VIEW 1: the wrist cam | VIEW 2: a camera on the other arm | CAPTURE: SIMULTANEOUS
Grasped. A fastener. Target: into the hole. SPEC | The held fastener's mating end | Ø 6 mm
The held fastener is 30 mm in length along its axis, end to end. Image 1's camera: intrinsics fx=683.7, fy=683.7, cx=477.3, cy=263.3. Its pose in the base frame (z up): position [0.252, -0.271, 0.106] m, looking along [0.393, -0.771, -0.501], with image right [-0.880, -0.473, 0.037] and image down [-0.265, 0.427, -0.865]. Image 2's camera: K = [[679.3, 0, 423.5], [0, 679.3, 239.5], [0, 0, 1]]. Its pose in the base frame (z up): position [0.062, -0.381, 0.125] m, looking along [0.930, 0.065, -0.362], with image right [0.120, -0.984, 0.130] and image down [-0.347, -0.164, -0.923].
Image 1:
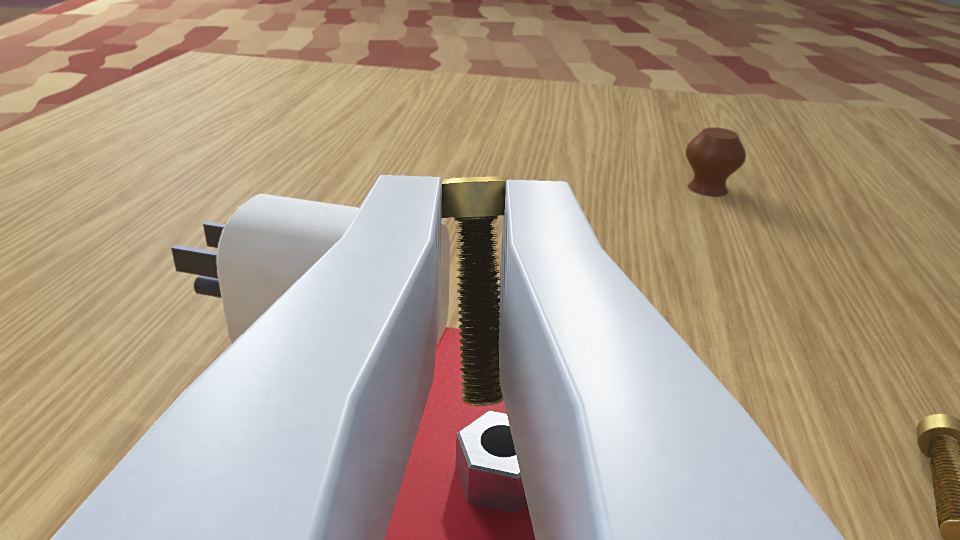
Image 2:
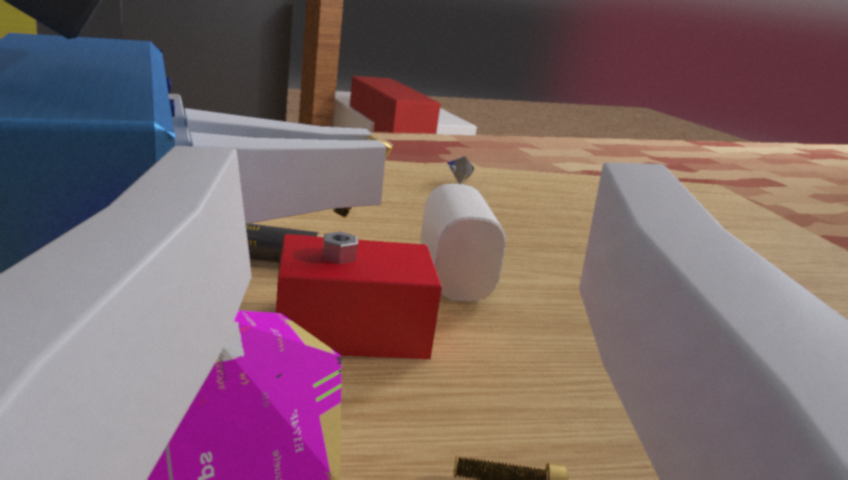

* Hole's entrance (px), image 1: (502, 440)
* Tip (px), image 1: (483, 400)
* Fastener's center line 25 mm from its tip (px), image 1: (475, 214)
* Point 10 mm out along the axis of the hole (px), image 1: (506, 385)
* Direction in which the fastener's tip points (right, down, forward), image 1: [0.04, 1.00, 0.07]
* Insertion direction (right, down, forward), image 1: [-0.04, 0.86, 0.50]
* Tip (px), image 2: (339, 214)
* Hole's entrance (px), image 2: (340, 237)
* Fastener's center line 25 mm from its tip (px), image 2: (374, 152)
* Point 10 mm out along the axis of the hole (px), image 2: (343, 211)
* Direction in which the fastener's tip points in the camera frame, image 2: [-0.50, 0.86, 0.09]
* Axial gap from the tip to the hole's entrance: 7.5 mm
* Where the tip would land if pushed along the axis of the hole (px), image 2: (337, 234)
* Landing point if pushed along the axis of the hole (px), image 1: (481, 441)

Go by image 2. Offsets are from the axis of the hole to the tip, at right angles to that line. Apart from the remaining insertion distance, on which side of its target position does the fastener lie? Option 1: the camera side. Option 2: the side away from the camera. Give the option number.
2

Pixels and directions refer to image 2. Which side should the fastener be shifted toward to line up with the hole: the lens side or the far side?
the lens side

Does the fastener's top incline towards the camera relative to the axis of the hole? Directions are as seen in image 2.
No

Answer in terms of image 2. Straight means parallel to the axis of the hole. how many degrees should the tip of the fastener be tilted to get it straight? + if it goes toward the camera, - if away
-12°

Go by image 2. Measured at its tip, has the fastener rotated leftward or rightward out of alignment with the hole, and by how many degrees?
Leftward, 24°

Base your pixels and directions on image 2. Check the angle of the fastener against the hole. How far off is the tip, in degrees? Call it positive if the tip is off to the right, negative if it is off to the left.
-24°

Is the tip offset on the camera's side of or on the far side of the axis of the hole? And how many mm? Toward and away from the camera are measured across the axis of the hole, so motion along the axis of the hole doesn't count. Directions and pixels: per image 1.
Camera's side, 0.5 mm
